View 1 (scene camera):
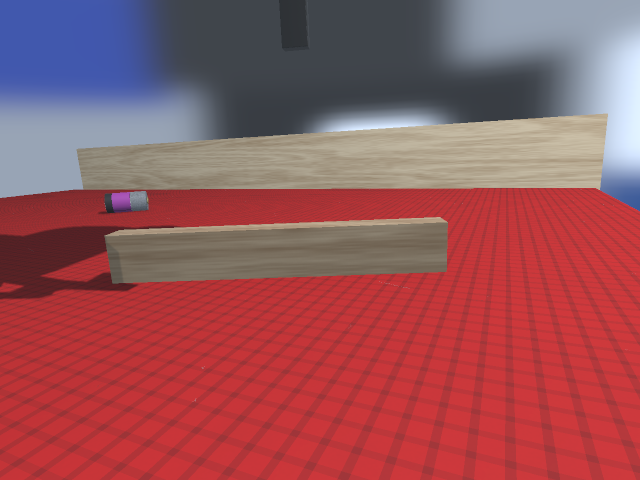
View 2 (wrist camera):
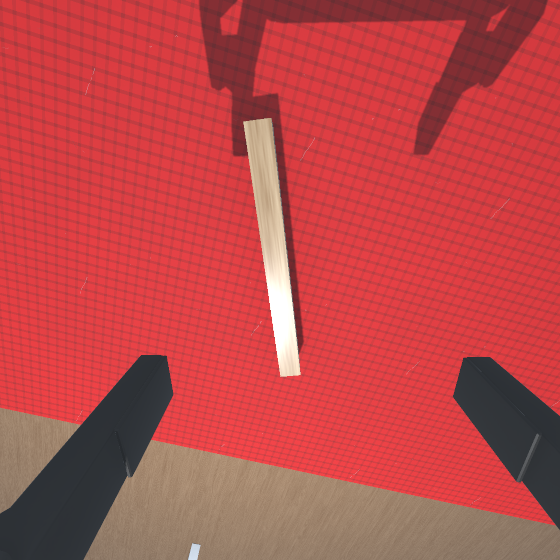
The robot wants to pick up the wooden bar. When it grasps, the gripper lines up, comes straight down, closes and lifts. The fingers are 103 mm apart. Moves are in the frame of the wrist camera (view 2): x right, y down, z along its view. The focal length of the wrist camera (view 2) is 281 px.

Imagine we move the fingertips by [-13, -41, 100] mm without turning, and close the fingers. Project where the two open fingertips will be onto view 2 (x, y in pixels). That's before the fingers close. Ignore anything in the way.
[207, 271] and [351, 271]

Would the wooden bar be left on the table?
Yes
